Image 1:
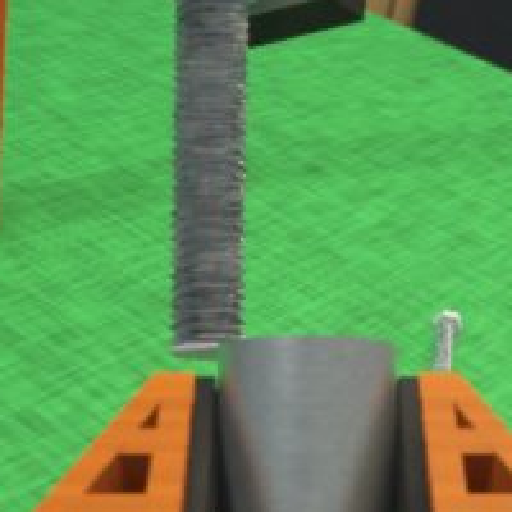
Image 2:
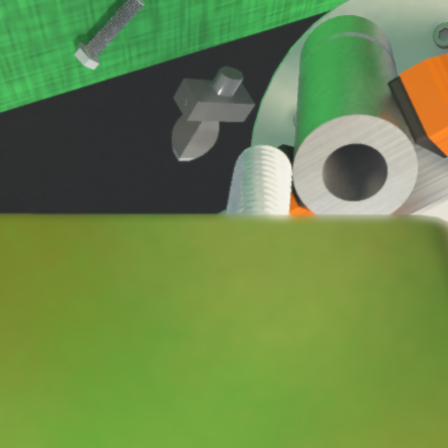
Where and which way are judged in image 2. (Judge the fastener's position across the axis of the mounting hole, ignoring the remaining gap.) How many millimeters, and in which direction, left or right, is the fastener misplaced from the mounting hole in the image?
12.6 mm, left
